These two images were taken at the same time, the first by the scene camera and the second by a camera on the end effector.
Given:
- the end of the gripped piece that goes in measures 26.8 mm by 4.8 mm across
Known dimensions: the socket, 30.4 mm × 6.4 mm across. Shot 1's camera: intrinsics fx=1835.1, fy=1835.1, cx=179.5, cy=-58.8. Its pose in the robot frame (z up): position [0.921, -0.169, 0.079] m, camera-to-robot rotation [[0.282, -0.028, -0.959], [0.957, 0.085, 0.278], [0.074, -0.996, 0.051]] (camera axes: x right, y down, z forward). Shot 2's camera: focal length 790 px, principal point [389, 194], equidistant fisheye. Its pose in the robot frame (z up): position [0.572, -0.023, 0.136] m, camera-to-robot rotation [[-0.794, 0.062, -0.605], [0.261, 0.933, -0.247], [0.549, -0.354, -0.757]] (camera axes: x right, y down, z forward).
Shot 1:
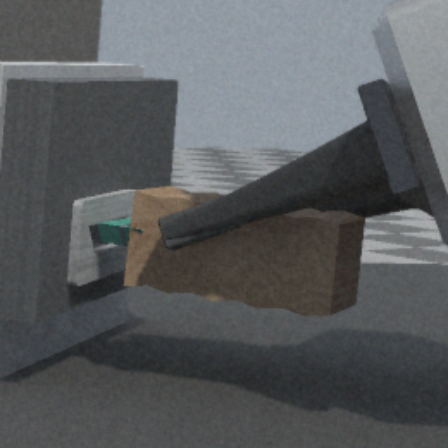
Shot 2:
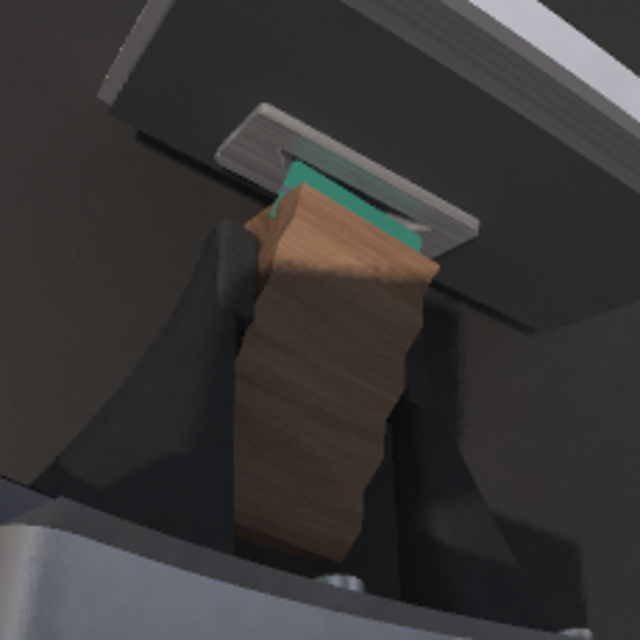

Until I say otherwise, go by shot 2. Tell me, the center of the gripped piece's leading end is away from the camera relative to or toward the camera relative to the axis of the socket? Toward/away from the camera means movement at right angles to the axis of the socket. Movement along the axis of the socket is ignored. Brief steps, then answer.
Shot 2: tip at [354, 203], socket at [346, 197]
Shot 1: tip at [116, 229], socket at [108, 235]
Let g be the gap along the axis, d the offset away from shot 2's camera, and s the offset to the right in shot 2
s ≈ 1.4 mm
In shot 2 it looks 0.7 mm out along the axis: 0.86 g + 0.51 d = 0.7
In shot 1 it looks -1.7 mm across the axis (down is positive): 0.86 d - 0.51 s = -1.7
Solving: g = 1.5 mm, d = -1.1 mm
Answer: toward

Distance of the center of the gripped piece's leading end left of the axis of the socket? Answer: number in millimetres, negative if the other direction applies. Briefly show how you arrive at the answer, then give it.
Tip at [354, 203], socket at [346, 197]
Gap along the axis ≈ 1.5 mm
Pushed straight in, it lands at [355, 195]
Its miss has a component of 8.4 px right
Scale that way ≈ 5.88 px/mm
Offset = 8.4 / 5.88 = 1.4 mm
Answer: -1.4
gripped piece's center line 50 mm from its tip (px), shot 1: [319, 261]
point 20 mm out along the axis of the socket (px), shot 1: [190, 244]
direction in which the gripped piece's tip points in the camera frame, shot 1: [-0.94, -0.09, 0.34]
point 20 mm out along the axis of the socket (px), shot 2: [319, 301]
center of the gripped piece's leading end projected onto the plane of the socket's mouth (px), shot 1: [110, 228]

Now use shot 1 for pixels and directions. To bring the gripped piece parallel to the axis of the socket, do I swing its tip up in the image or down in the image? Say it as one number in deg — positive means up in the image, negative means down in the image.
-3
